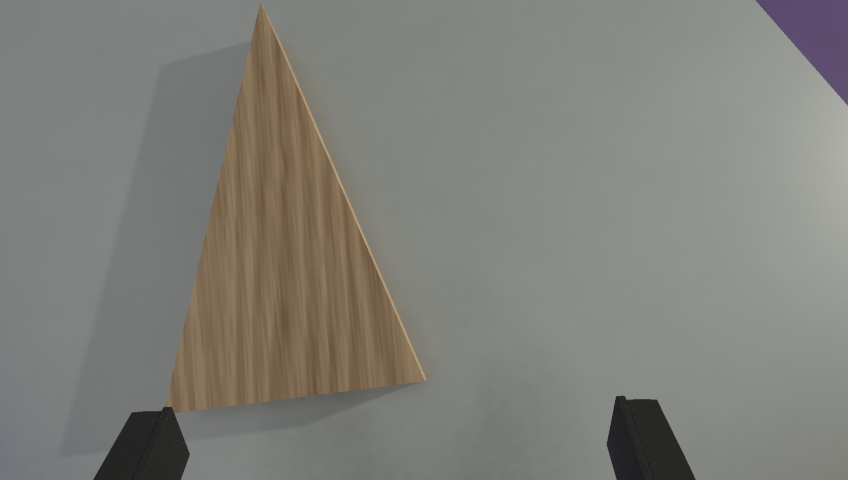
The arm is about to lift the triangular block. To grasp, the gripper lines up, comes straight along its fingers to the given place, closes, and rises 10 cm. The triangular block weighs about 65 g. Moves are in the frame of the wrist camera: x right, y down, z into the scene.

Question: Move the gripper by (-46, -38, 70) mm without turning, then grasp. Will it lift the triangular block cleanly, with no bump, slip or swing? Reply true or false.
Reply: true

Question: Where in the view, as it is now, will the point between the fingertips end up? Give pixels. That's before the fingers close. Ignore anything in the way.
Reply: (261, 243)

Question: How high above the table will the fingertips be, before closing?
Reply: 15 mm
